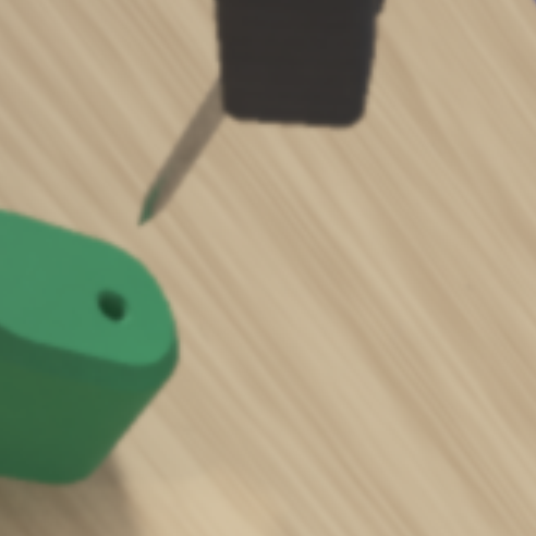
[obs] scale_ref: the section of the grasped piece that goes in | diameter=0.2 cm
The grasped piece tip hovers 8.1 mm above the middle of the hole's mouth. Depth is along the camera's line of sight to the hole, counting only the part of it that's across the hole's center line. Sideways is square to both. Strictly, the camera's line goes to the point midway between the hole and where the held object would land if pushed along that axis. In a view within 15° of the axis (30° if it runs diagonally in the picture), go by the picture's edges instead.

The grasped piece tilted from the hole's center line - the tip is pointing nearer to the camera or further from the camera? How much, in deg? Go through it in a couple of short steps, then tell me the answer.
If it were straight, the grasped piece would be seen about 52° from end-on
It's seen about 50° from end-on
Its back end leans 52 - 50 = 2° nearer to the camera, so its tip points further from the camera
Answer: Further, 2 degrees
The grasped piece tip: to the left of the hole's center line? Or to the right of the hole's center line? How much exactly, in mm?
Left, 1.9 mm
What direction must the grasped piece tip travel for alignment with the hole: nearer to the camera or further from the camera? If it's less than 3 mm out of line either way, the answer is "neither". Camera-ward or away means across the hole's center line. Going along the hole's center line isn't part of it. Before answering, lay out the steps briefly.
Tip at (139, 225), hole at (113, 306)
Gap along the axis ≈ 8.1 mm
Pushed straight in, it lands at (99, 288)
Its miss has a component of 4.9 px further from the camera
Scale that way ≈ 7.64 px/mm
Offset = 4.9 / 7.64 = 0.6 mm
Answer: neither
